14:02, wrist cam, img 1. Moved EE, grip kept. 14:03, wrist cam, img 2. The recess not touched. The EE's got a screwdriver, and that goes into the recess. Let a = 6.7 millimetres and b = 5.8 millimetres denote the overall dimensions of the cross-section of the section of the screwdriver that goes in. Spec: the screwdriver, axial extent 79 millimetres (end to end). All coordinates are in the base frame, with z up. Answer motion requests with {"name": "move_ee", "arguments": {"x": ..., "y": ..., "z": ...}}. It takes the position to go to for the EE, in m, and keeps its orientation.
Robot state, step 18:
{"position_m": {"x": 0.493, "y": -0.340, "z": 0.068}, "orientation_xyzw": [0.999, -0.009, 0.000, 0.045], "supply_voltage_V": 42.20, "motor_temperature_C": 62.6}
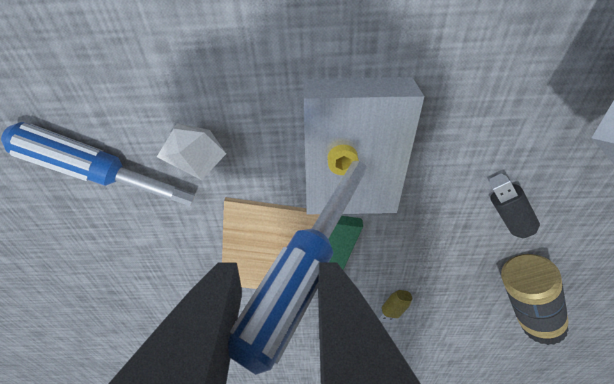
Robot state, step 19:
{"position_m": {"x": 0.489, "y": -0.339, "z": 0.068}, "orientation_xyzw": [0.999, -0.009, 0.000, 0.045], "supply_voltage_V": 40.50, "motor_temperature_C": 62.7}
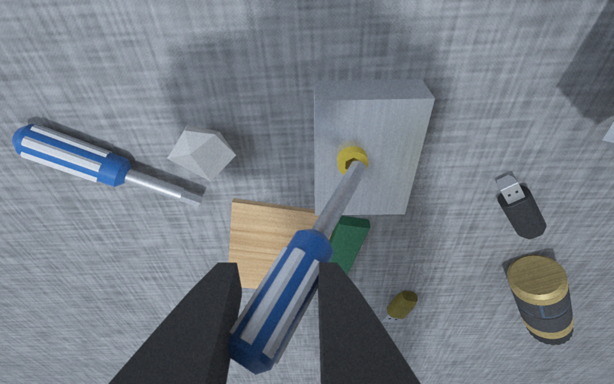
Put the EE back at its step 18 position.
{"name": "move_ee", "arguments": {"x": 0.493, "y": -0.340, "z": 0.068}}
